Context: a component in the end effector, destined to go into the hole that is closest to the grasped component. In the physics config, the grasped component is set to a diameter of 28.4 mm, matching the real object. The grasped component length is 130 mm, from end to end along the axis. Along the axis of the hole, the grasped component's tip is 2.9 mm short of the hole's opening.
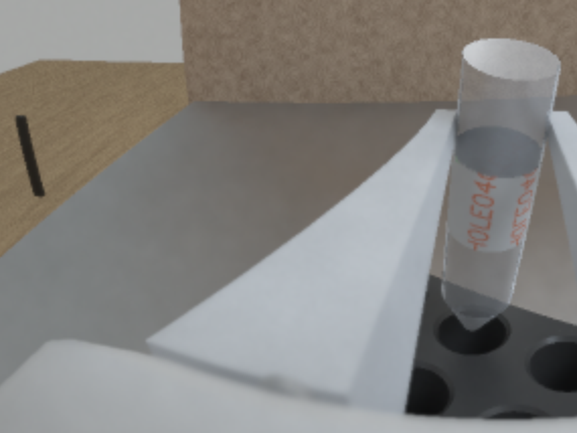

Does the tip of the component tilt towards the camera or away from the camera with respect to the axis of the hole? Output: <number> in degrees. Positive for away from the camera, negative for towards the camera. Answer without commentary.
13
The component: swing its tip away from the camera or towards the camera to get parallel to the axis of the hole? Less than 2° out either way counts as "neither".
towards
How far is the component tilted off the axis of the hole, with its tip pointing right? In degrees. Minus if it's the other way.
-5
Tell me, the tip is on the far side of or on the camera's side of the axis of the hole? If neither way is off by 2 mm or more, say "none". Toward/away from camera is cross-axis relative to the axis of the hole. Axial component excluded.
none
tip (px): (471, 324)
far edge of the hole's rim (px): (471, 307)
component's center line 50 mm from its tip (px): (483, 251)
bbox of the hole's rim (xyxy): [437, 307, 506, 352]
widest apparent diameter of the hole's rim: 69 px
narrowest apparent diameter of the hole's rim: 44 px
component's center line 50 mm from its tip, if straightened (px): (470, 232)
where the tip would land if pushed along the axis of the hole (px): (471, 328)
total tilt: 14°
